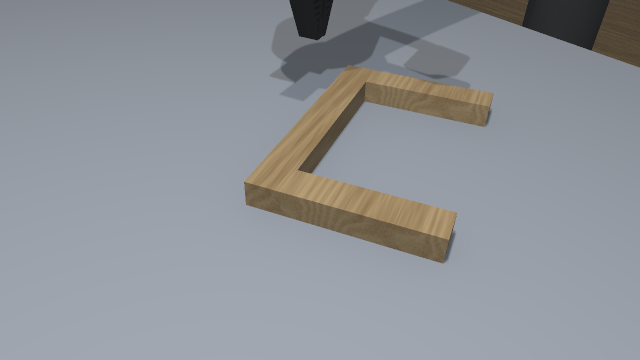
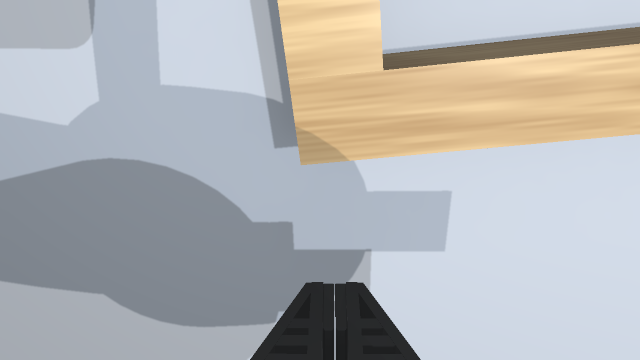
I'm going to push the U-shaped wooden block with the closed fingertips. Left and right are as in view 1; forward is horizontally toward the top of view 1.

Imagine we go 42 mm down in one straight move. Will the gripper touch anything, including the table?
Yes.
